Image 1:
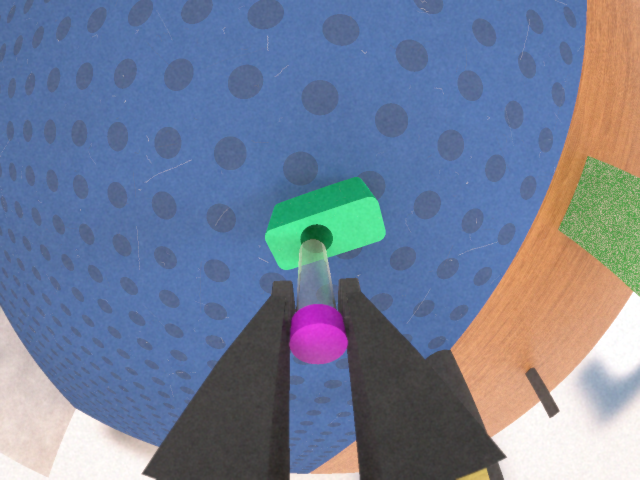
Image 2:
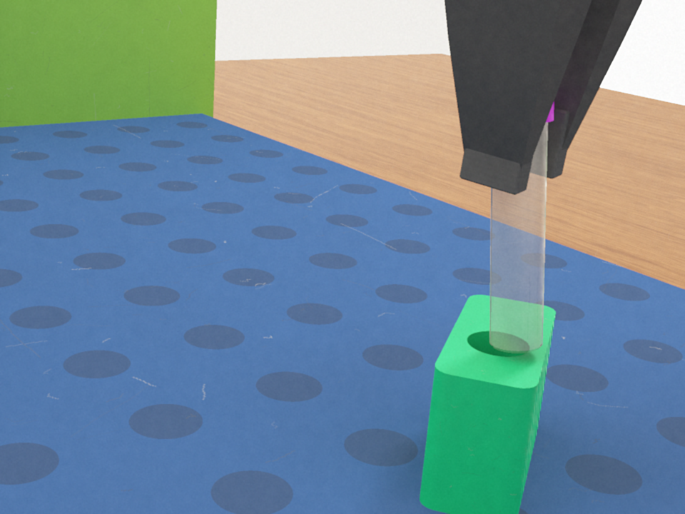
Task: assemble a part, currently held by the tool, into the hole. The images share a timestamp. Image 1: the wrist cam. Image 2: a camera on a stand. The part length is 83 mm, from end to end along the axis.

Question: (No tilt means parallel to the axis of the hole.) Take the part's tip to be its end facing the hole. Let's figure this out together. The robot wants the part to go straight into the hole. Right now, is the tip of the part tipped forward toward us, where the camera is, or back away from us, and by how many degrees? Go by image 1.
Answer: Back away from us, 8 degrees.

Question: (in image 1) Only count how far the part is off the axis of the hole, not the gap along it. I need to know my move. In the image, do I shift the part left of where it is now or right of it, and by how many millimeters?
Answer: Right of it, 2.9 mm

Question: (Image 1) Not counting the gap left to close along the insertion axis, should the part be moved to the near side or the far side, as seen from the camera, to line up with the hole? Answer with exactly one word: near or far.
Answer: near
